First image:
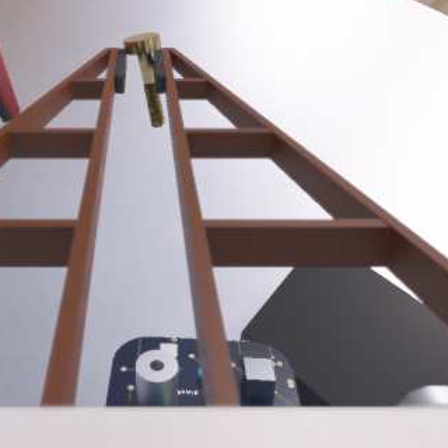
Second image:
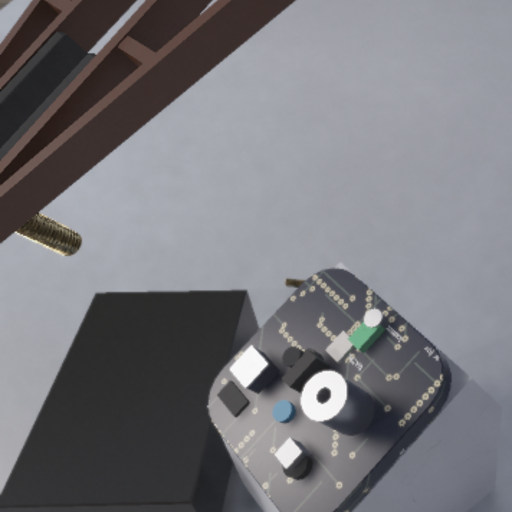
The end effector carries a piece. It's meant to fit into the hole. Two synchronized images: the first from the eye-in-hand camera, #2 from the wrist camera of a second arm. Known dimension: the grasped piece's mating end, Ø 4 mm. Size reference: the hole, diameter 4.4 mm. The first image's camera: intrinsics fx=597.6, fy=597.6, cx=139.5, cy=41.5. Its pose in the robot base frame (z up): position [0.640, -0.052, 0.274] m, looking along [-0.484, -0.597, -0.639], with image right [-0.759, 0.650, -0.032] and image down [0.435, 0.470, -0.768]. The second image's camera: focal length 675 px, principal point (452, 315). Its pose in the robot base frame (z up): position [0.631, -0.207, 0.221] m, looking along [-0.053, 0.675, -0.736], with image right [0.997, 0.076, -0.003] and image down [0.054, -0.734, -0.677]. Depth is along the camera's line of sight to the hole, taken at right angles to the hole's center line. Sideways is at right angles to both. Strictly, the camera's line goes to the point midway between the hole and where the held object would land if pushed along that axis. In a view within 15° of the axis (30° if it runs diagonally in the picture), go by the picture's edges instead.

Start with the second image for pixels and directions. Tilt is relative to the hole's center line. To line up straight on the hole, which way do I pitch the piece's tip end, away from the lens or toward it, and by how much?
Toward the lens, 10.8°
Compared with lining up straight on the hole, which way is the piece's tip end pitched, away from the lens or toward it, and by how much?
Away from the lens, 10.8°
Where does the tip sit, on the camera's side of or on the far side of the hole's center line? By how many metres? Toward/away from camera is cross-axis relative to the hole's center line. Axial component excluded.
0.0002 m to the camera's side
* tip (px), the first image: (158, 125)
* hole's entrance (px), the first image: (156, 365)
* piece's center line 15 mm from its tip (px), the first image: (148, 72)
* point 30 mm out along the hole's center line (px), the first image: (157, 277)
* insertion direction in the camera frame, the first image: [0.00, 0.97, 0.23]
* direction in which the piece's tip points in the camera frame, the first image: [0.19, 0.96, 0.20]
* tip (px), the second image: (71, 244)
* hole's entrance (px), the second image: (323, 395)
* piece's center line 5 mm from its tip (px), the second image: (45, 231)
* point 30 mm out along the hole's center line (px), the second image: (252, 354)
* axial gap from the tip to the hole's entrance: 0.0771 m
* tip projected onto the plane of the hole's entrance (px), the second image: (326, 392)
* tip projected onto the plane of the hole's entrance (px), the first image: (156, 368)
